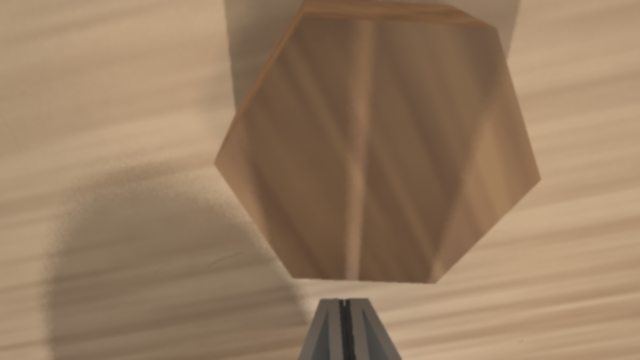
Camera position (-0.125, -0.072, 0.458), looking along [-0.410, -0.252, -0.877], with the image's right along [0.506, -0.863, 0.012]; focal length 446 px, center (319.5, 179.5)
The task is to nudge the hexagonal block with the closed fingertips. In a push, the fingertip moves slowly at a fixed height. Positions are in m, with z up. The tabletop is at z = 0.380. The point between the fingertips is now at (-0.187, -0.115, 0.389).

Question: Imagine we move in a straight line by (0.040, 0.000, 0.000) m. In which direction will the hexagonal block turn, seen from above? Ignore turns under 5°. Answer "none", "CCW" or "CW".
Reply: CCW

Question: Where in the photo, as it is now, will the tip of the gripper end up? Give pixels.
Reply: (459, 192)
